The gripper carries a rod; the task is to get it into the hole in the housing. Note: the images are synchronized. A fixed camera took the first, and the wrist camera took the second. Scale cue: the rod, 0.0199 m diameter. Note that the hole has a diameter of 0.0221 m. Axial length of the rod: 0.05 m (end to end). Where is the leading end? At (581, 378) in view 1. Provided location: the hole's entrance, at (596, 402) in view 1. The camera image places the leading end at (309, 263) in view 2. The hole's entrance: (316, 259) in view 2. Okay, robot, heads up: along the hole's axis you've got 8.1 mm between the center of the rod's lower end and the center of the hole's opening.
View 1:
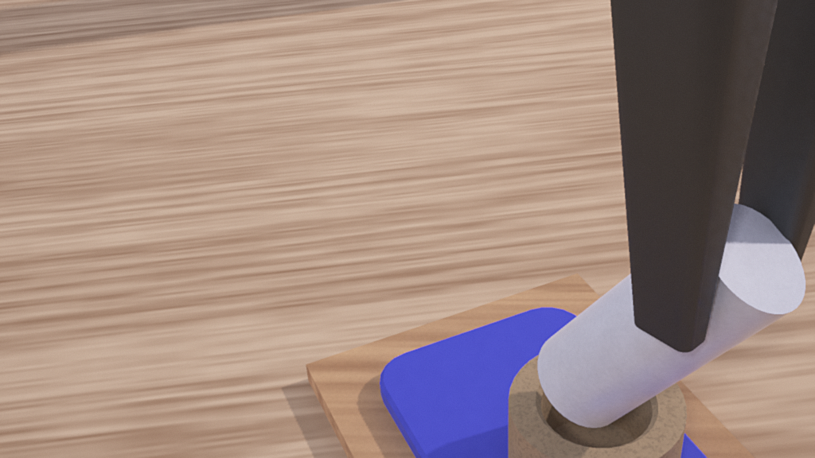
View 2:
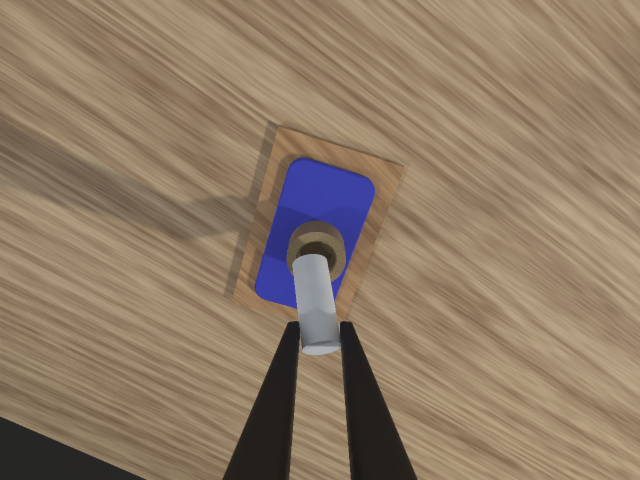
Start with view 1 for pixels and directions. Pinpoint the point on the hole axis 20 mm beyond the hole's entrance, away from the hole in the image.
(602, 327)
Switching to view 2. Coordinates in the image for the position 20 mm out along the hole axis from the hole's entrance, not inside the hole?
(315, 275)
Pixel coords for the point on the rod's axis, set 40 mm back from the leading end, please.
(319, 329)
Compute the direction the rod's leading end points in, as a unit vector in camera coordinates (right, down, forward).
[-0.14, -0.82, 0.56]
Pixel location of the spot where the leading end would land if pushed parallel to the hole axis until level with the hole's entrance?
(310, 257)
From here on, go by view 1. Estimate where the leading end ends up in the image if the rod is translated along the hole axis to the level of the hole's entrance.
(579, 407)
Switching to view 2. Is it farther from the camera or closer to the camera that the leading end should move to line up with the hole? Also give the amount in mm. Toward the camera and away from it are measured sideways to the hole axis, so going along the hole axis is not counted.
farther, 1 mm
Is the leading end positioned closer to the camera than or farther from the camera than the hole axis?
closer
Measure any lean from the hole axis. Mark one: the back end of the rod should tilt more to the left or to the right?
left
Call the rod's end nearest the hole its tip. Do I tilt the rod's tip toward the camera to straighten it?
No.
